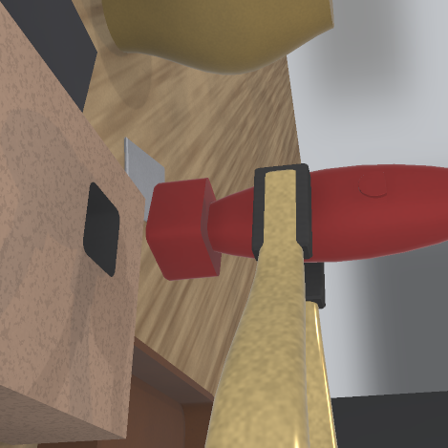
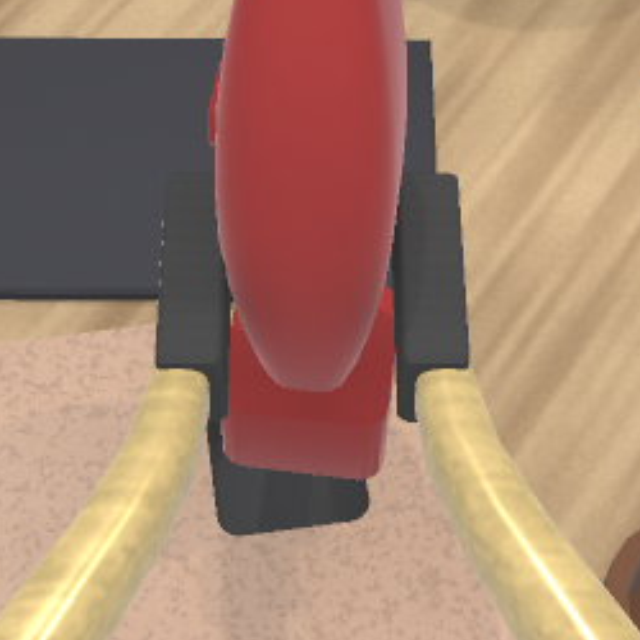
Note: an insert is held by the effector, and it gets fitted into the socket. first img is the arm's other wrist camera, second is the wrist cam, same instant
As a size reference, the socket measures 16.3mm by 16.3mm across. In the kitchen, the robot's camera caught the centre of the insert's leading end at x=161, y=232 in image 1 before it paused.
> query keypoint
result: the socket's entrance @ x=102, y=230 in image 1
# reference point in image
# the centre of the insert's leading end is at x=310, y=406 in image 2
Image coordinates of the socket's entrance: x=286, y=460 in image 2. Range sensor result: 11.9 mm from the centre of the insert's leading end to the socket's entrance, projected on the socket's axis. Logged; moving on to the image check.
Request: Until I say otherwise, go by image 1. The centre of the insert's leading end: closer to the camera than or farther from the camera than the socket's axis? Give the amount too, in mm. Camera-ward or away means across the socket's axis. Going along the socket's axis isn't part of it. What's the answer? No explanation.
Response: Farther, 2.1 mm
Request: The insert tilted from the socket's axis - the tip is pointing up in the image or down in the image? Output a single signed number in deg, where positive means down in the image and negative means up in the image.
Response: 0
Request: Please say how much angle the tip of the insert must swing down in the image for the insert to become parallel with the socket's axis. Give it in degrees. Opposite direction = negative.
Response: 0
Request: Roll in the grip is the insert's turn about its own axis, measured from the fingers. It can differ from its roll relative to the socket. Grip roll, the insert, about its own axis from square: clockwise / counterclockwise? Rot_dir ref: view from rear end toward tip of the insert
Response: Clockwise
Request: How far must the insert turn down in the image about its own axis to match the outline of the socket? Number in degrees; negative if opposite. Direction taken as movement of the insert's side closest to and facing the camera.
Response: +16
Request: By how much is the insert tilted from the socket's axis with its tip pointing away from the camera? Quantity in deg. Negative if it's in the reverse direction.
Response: -1
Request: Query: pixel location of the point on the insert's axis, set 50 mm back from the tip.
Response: x=399, y=207
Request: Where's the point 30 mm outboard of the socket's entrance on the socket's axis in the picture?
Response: x=242, y=216
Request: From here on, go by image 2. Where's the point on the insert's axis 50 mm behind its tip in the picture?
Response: x=313, y=74
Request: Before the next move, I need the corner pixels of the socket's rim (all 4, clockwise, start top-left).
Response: x=203, y=404, x=349, y=386, x=373, y=518, x=219, y=539
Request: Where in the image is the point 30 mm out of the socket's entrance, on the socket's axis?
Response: x=282, y=308
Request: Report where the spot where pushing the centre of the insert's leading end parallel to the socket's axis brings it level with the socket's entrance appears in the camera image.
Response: x=310, y=461
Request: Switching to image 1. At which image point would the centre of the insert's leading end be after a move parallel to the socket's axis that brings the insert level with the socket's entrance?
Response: x=107, y=237
